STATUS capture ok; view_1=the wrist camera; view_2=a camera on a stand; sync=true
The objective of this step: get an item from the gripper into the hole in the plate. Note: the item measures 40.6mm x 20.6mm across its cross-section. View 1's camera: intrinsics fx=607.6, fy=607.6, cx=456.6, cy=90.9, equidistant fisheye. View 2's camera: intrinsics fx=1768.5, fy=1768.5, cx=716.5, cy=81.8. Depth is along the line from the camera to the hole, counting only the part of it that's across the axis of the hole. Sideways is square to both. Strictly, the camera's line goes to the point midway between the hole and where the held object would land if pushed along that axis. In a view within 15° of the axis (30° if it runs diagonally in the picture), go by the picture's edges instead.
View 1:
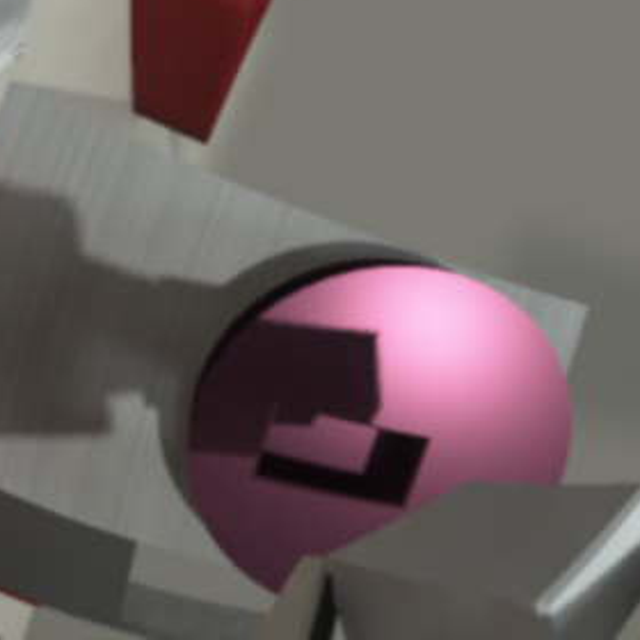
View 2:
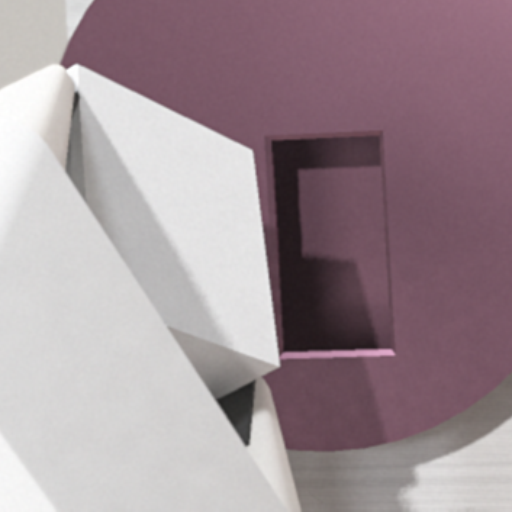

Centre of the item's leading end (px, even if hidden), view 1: (409, 561)
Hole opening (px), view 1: (342, 459)
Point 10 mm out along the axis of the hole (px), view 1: (351, 476)
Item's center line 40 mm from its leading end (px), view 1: (610, 587)
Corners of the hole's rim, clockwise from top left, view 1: (278, 404), (426, 440), (402, 506), (254, 475)
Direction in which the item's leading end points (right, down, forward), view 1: [-0.80, 0.30, 0.52]
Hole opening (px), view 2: (329, 245)
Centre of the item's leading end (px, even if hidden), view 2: (222, 282)
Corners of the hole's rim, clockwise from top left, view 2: (269, 140), (378, 135), (390, 350), (281, 353)
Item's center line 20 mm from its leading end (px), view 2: (132, 246)
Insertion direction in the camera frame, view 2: [0.10, -0.04, 0.99]
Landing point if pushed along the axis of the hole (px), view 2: (323, 242)
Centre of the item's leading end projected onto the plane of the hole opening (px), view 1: (345, 456)
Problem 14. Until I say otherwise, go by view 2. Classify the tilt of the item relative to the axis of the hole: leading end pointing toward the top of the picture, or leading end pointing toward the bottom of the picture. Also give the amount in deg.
Down, 32°
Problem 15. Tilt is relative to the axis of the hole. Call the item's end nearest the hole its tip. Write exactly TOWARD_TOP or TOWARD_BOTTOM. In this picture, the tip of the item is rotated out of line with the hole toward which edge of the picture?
TOWARD_BOTTOM
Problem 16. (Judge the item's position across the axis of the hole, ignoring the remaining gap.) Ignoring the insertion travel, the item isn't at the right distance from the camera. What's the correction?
Bring it closer to the camera.
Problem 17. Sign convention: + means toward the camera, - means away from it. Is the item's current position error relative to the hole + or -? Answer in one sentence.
The error is -.
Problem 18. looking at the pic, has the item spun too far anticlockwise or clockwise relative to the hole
anticlockwise
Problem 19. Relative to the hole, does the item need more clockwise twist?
Yes.
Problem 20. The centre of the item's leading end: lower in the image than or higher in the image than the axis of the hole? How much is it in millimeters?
Higher, 0.8 mm
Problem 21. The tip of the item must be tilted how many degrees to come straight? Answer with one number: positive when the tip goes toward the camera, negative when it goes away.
-15°
